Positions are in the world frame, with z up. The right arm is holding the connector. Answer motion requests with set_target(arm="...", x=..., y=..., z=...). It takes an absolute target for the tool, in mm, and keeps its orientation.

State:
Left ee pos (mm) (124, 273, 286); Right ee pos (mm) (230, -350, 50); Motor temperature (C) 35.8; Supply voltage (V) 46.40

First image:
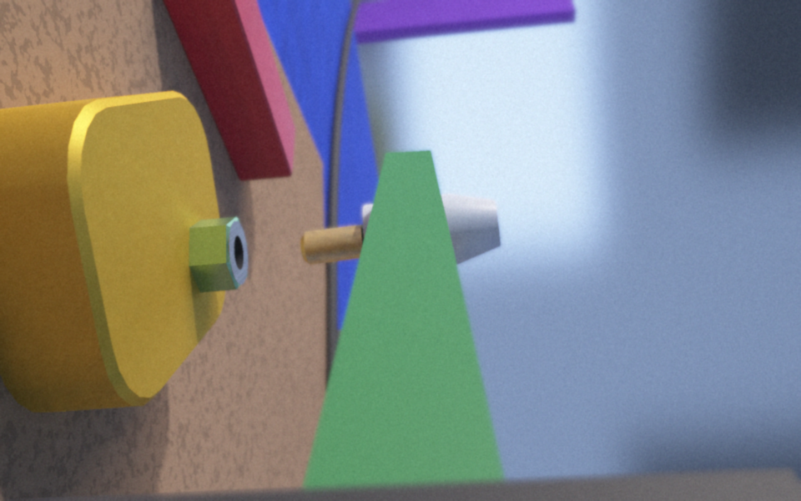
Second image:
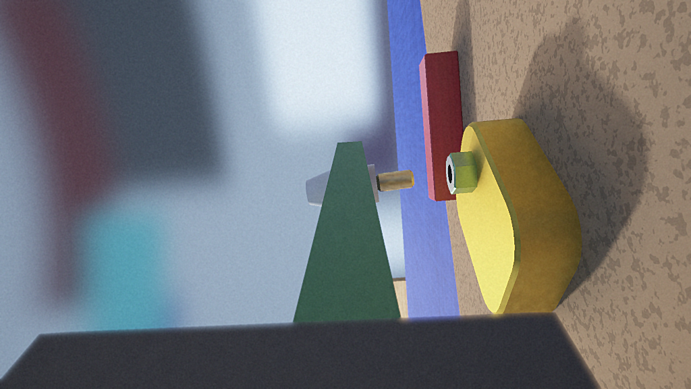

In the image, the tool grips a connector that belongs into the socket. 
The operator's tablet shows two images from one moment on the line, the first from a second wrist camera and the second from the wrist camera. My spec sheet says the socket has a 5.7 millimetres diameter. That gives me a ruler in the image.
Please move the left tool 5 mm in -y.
set_target(arm="left", x=124, y=268, z=286)
